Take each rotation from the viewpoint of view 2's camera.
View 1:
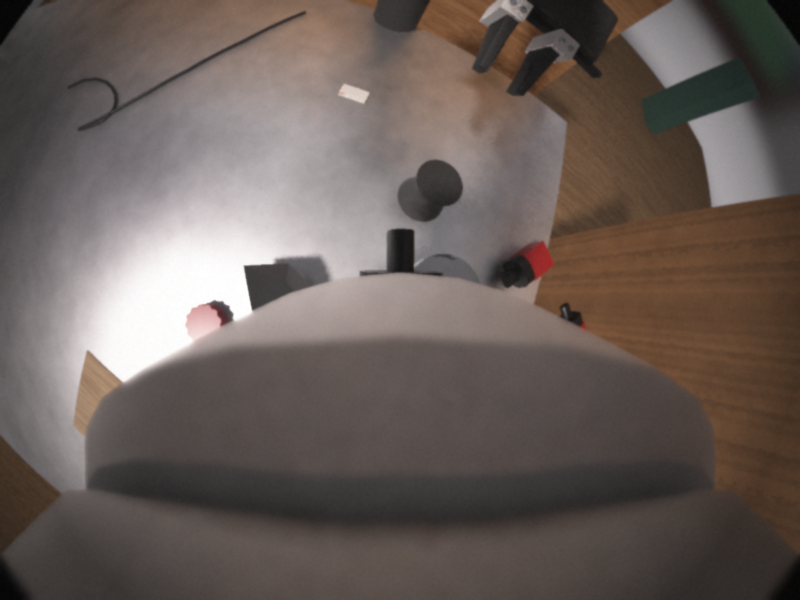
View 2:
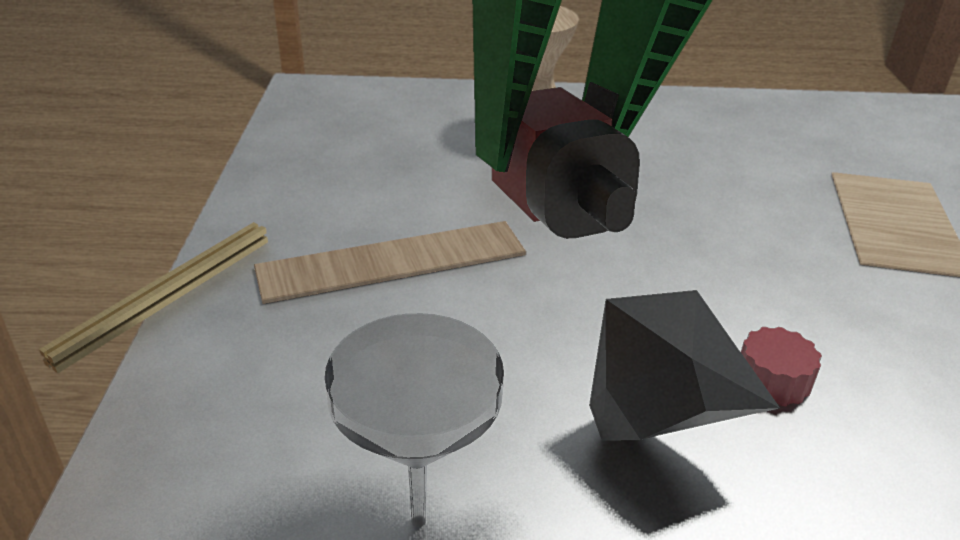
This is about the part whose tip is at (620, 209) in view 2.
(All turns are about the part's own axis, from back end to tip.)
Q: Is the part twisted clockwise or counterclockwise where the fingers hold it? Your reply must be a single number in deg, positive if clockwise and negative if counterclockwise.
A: -17
